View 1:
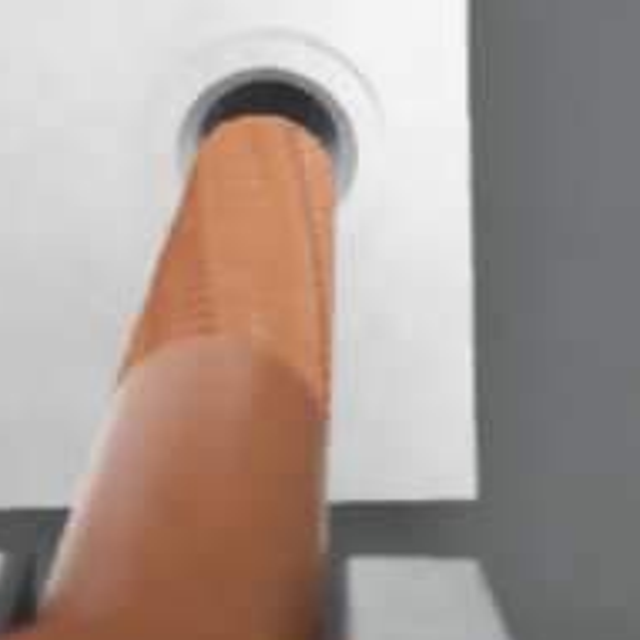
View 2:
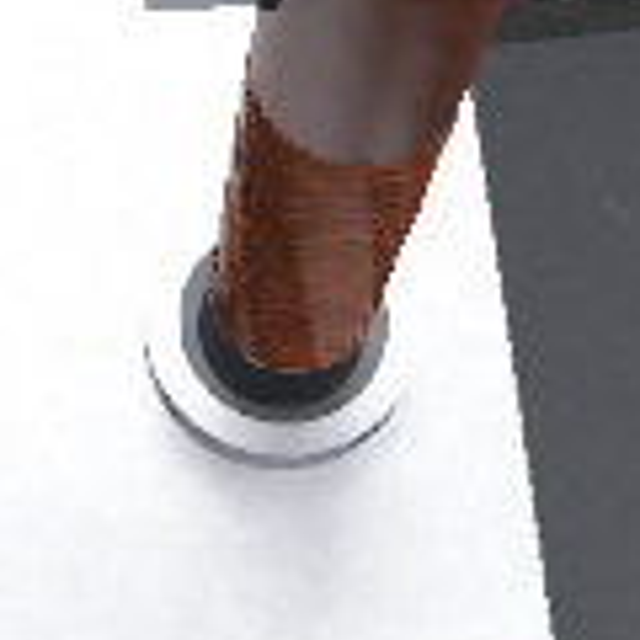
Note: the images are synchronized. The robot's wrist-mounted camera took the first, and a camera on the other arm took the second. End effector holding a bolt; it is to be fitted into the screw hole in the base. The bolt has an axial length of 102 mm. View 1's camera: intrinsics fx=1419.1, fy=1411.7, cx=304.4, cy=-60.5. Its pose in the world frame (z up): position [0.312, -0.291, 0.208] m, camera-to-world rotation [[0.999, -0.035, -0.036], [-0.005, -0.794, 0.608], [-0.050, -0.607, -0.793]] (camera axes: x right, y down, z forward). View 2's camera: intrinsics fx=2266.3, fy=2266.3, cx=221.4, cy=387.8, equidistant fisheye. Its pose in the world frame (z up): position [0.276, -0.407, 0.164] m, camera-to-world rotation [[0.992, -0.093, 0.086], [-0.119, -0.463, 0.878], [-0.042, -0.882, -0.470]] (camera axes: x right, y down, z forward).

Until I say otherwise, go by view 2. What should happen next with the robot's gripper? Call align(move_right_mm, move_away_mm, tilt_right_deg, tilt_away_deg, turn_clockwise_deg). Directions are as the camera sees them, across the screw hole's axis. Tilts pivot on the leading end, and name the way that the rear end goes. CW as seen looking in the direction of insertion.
align(-0.1, 0.2, 0, 0, 0)
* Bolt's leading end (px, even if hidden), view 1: (262, 184)
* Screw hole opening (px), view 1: (267, 154)
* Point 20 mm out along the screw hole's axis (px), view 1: (255, 219)
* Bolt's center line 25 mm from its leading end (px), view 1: (245, 278)
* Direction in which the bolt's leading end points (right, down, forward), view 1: [0.03, -0.16, 0.99]
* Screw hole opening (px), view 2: (283, 320)
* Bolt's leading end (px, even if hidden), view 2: (292, 294)
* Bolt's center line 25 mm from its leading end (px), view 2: (319, 201)
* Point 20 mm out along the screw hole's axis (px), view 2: (303, 255)
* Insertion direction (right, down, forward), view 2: [-0.06, 0.26, 0.96]
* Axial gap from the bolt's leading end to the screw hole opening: 9 mm
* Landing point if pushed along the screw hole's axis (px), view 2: (284, 322)
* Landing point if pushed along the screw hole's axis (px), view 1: (267, 156)
